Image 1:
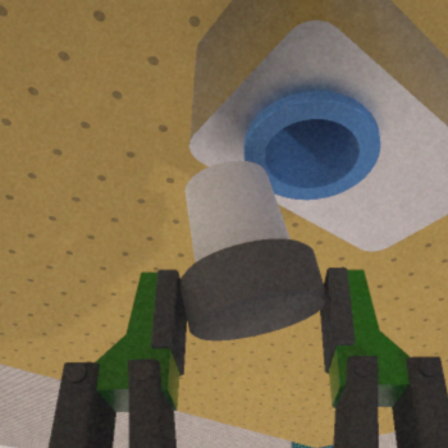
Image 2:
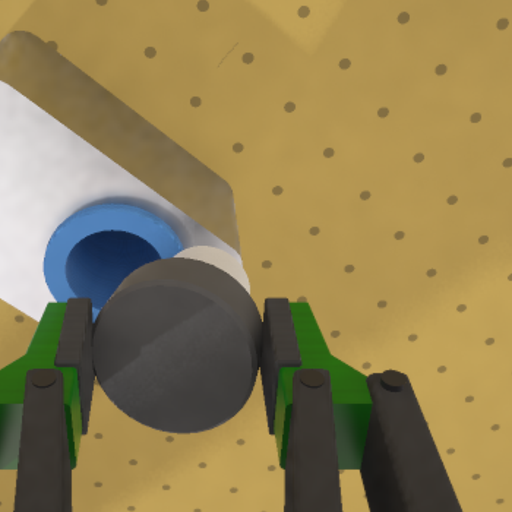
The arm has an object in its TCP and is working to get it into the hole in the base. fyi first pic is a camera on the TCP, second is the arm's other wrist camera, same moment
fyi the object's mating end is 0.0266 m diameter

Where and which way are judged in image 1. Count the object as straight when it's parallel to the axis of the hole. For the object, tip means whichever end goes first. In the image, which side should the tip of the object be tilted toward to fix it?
Right

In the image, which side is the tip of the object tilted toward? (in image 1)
Left

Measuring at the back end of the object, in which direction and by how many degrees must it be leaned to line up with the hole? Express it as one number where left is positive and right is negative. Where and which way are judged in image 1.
+12°

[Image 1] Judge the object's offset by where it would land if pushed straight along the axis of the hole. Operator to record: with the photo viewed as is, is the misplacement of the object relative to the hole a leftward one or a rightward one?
Leftward

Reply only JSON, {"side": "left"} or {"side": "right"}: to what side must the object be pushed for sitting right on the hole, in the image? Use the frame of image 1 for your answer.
{"side": "right"}

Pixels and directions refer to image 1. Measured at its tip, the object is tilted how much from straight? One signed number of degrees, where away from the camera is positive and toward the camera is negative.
-12°

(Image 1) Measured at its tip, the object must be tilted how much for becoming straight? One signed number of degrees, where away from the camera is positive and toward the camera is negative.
+12°
